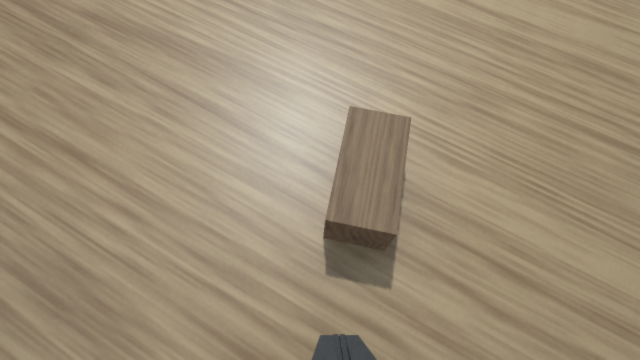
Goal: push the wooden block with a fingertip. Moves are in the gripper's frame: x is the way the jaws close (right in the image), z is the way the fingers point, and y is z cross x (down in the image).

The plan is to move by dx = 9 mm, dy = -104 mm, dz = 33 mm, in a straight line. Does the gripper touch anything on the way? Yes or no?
Yes

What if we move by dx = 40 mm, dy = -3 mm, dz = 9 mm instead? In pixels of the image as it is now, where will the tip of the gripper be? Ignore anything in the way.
(442, 323)

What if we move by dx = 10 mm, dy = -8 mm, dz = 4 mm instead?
(366, 315)
